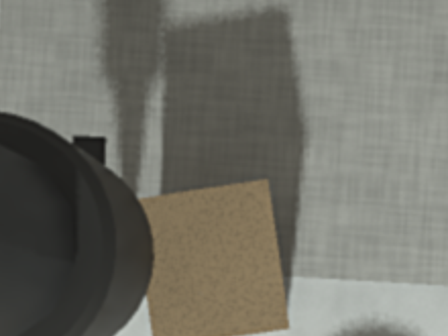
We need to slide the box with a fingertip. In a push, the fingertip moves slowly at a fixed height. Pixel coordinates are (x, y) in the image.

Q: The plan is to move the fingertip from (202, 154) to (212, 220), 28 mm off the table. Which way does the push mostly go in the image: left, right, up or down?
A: down

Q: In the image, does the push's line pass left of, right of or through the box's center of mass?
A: Through it

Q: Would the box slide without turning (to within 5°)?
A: Yes.
